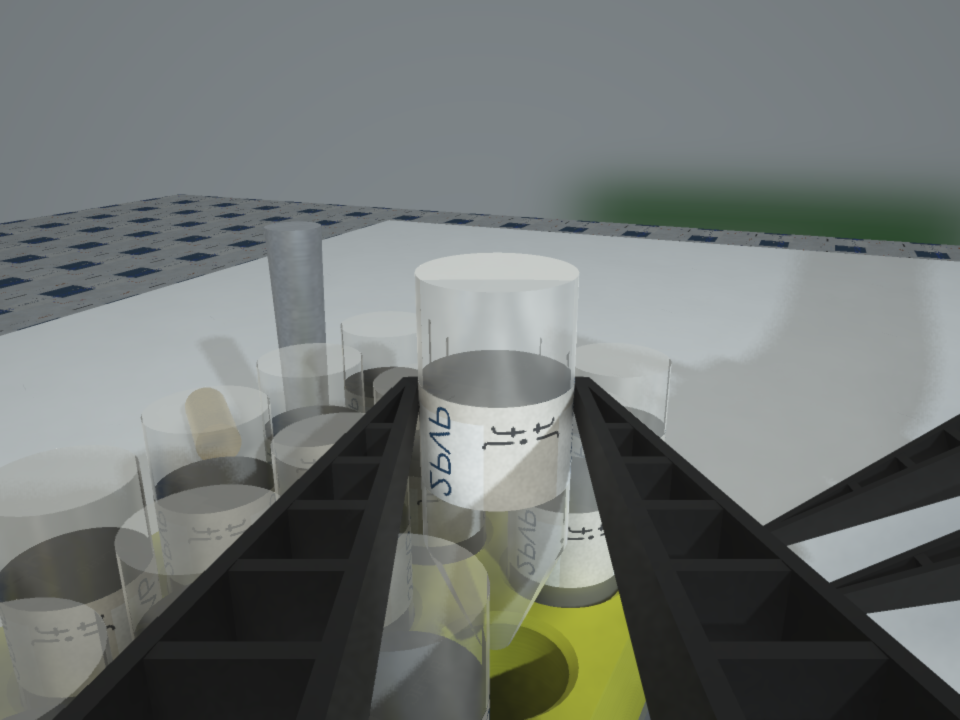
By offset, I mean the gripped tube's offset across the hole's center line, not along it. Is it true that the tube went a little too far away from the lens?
Yes
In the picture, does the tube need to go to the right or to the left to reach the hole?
It needs to go to the right.
